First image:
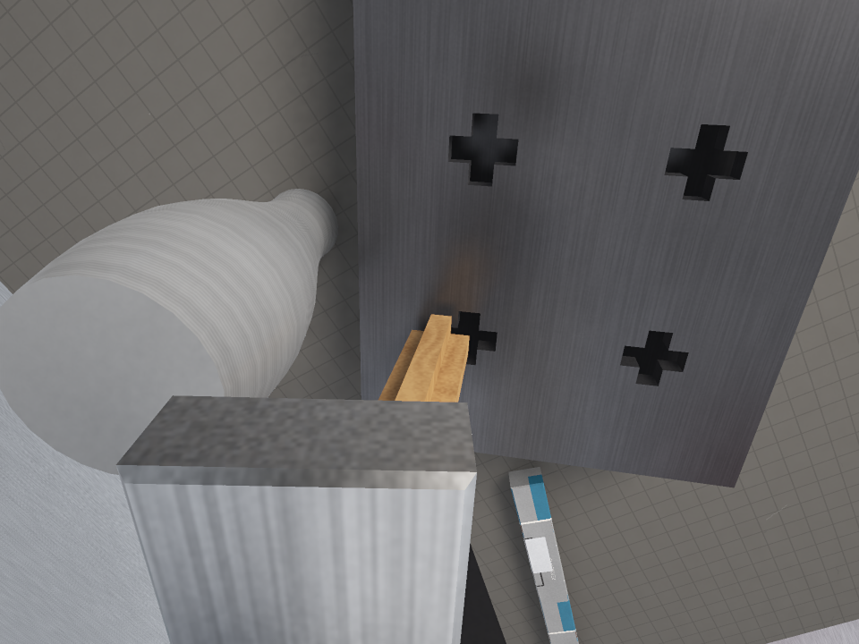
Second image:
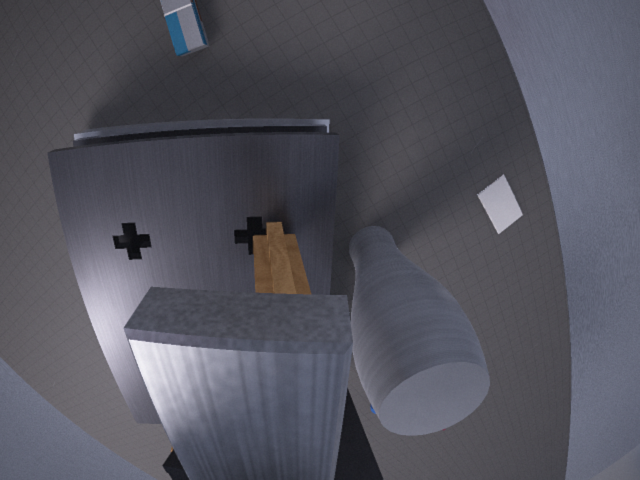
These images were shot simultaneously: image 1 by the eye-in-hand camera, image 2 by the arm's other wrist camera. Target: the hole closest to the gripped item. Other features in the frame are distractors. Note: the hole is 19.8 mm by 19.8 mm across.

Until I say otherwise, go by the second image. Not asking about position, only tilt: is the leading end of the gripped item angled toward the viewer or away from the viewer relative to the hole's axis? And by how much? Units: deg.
1° toward
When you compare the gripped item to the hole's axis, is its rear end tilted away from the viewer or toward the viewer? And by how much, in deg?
1° away
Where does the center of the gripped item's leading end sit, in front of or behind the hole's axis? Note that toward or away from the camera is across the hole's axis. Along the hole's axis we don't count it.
behind
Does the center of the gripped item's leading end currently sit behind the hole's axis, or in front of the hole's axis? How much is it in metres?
0.001 m behind
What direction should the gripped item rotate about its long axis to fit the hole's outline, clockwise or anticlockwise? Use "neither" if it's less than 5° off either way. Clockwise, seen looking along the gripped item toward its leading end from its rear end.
neither
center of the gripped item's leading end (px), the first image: (440, 340)
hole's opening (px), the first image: (467, 338)
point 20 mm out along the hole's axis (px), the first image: (461, 367)
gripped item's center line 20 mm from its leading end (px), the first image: (430, 369)
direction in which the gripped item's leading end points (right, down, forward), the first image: [0.16, -0.39, 0.91]
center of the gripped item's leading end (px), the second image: (274, 240)
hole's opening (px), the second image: (255, 236)
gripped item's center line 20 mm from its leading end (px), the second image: (277, 262)
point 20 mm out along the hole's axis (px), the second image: (256, 256)
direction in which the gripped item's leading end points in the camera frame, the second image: [-0.18, -0.46, 0.87]
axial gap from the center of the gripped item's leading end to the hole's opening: 0.005 m
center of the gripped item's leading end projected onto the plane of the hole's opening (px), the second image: (273, 236)
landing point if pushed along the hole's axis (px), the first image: (442, 334)
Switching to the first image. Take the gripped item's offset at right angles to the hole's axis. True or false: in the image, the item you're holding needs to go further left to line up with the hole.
False
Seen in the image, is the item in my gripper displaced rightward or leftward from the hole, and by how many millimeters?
Leftward, 9 mm
